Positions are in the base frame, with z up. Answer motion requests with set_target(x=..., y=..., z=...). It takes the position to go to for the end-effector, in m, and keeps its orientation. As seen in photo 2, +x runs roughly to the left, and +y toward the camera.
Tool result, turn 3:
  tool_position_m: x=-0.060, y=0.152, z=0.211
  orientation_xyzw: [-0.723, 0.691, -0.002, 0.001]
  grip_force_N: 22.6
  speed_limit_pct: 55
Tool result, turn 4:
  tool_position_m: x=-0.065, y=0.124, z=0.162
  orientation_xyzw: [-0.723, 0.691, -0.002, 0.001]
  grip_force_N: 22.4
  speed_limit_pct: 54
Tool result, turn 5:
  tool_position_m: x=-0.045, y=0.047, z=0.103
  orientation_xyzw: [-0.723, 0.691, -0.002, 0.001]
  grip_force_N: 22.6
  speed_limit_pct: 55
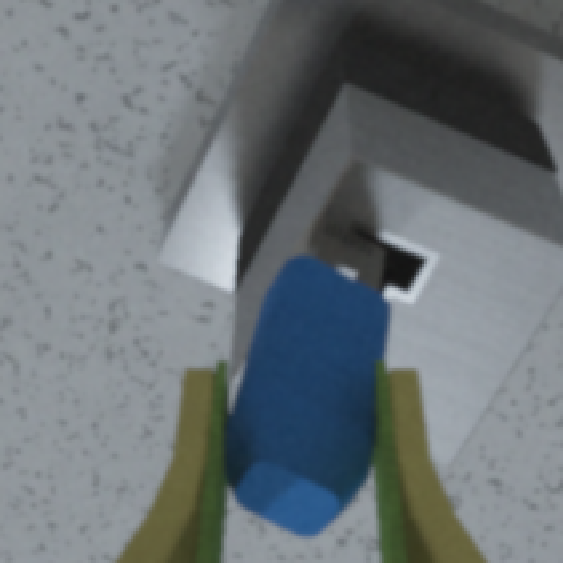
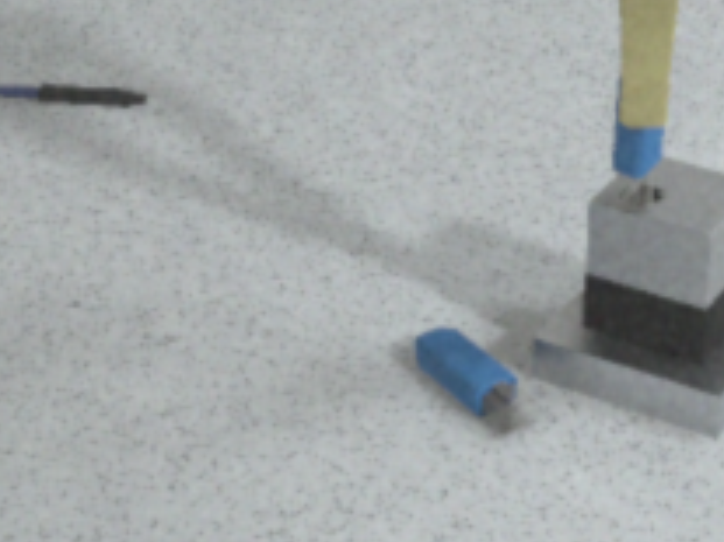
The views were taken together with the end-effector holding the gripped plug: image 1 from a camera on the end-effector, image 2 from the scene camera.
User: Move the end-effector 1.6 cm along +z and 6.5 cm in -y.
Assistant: set_target(x=-0.045, y=-0.018, z=0.119)
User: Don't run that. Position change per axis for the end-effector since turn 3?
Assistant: x=0.015, y=-0.105, z=-0.108
